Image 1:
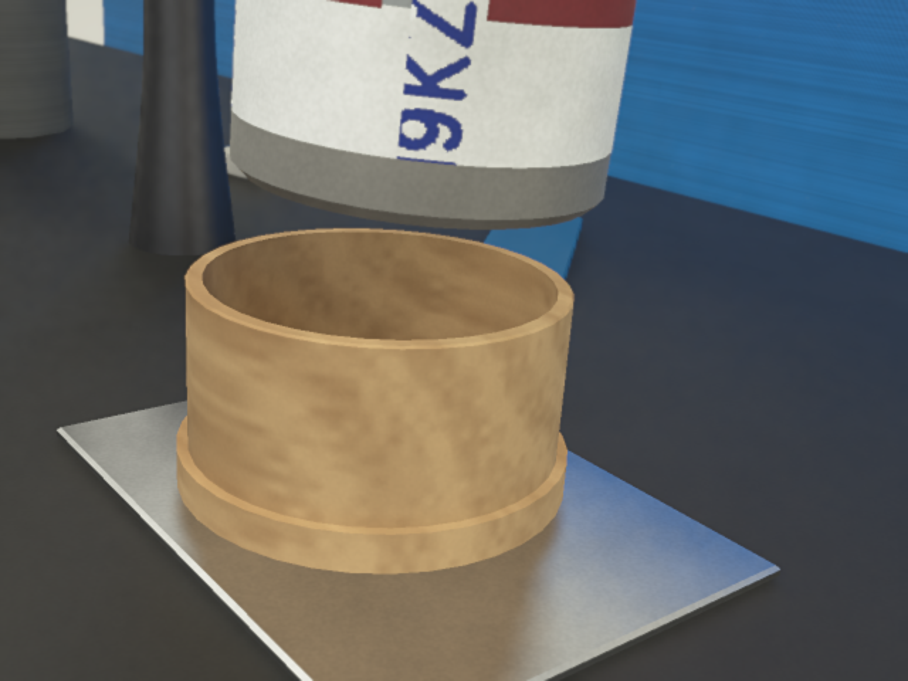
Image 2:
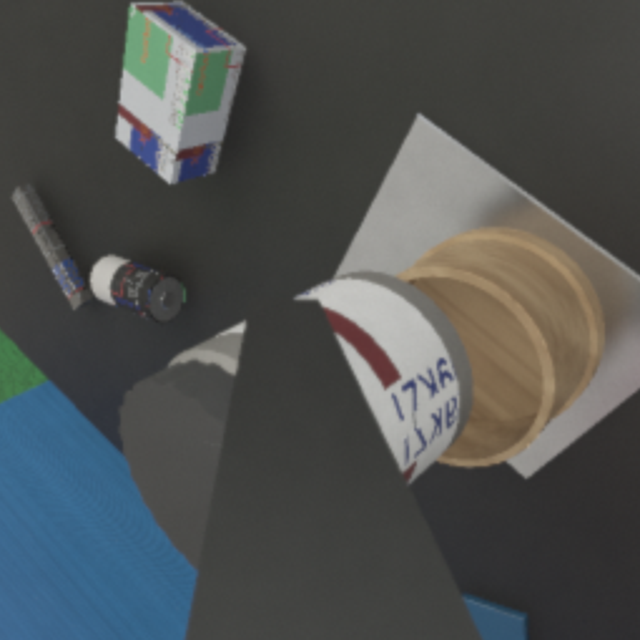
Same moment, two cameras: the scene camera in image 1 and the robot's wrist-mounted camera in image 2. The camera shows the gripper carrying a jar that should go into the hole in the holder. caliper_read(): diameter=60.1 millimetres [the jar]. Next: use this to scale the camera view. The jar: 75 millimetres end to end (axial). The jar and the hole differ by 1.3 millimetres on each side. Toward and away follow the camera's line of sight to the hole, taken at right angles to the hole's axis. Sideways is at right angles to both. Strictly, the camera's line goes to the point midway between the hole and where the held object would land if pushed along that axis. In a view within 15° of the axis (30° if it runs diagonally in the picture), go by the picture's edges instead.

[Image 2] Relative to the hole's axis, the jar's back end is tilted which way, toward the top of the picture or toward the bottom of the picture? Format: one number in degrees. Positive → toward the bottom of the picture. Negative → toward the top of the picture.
-1
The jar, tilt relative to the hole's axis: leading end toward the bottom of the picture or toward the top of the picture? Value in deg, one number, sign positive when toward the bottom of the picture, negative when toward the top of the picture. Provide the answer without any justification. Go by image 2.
1
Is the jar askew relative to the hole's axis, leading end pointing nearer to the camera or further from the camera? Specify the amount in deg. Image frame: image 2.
2 deg nearer
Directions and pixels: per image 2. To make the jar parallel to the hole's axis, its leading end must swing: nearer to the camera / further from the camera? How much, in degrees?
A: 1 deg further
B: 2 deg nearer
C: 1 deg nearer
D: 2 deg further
D
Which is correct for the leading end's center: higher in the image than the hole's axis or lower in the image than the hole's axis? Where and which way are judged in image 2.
Higher
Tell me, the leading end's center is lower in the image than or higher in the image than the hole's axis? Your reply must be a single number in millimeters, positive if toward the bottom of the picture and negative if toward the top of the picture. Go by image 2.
-12.3
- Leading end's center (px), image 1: (417, 180)
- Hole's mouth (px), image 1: (382, 278)
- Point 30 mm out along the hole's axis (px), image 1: (390, 107)
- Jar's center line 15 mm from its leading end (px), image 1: (427, 87)
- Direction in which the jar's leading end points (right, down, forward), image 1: [-0.11, 0.93, 0.35]
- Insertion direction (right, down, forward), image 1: [-0.07, 0.94, 0.35]
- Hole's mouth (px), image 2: (441, 373)
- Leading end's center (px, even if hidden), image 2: (382, 368)
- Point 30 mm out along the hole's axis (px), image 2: (391, 414)
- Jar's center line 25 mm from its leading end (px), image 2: (330, 403)
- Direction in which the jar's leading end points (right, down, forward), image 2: [0.70, -0.44, 0.57]
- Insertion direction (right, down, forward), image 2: [0.67, -0.44, 0.60]
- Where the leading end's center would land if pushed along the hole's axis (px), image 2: (416, 343)
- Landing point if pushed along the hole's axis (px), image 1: (410, 299)
